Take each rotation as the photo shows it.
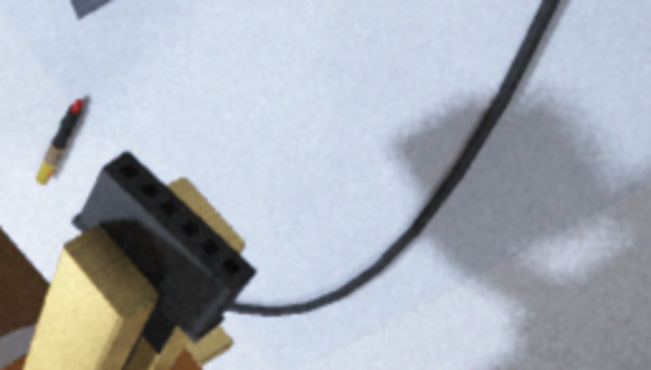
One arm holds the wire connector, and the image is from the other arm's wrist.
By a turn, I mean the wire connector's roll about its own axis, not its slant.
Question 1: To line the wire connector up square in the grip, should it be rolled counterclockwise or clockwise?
Clockwise
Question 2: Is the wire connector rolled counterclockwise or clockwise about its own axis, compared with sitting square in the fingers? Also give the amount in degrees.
Counterclockwise, 8.0°
